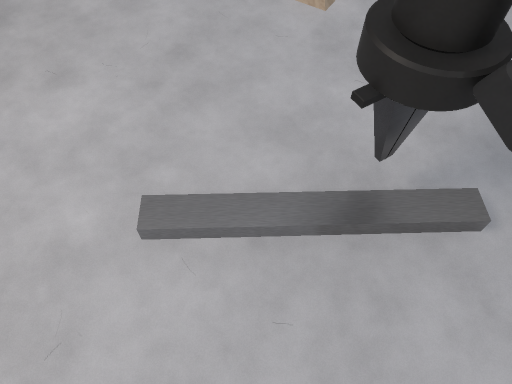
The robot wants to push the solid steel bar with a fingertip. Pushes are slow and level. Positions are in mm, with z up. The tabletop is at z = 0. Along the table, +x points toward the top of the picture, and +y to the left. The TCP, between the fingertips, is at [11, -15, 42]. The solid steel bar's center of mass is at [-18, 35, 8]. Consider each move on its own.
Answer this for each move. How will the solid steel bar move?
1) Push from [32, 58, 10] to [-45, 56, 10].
It slides, and turns counterclockwise by about 20° (seen from above).
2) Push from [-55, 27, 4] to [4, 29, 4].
It slides, and turns counterclockwise by about 20° (seen from above).
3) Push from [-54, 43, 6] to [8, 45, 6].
It slides, and turns clockwise by about 20° (seen from above).
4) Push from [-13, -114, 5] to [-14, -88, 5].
It slides along with almost no turn.
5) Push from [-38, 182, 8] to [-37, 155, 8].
It slides along with almost no turn.
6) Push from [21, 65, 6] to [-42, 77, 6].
It slides, and turns counterclockwise by about 20° (seen from above).
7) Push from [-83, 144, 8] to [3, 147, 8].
It slides, and turns clockwise by about 15° (seen from above).
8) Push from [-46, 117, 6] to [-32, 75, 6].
It slides along with almost no turn.
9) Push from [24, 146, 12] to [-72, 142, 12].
It slides, and turns counterclockwise by about 25° (seen from above).
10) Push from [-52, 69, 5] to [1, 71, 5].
It slides, and turns clockwise by about 20° (seen from above).
